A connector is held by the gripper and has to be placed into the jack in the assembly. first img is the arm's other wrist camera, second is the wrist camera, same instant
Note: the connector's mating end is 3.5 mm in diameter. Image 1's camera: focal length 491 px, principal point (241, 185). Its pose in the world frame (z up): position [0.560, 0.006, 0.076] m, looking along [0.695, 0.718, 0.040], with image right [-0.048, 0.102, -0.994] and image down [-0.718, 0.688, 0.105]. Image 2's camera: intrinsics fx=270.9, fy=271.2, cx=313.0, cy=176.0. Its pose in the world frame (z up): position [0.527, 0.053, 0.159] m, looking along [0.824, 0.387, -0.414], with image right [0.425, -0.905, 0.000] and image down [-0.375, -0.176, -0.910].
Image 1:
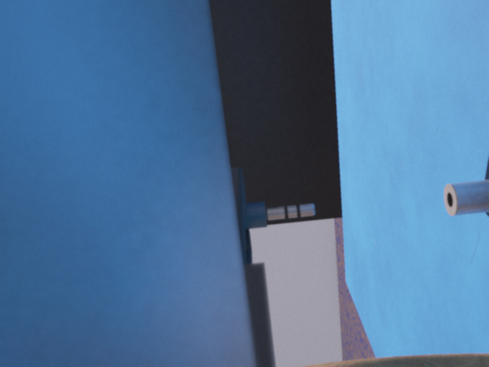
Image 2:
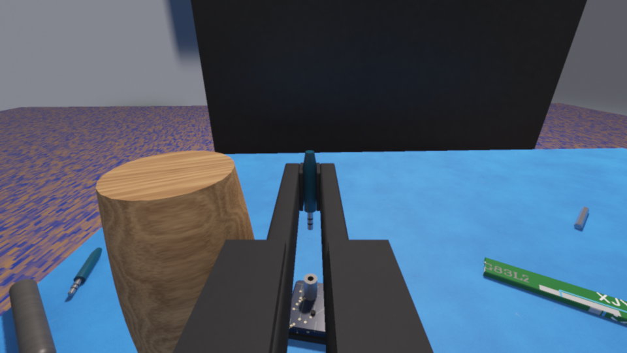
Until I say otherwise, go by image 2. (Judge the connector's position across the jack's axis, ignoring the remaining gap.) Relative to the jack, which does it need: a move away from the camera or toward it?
toward
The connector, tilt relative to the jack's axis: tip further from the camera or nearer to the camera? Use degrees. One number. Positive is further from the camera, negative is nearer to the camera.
0
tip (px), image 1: (314, 209)
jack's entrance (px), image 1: (450, 199)
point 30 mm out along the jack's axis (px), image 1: (341, 211)
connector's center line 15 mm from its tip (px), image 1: (262, 214)
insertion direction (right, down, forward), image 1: [0.99, -0.11, -0.04]
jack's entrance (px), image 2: (310, 278)
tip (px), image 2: (310, 229)
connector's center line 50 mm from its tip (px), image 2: (309, 152)
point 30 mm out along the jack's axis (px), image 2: (310, 241)
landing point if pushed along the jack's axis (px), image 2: (310, 275)
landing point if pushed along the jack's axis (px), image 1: (445, 195)
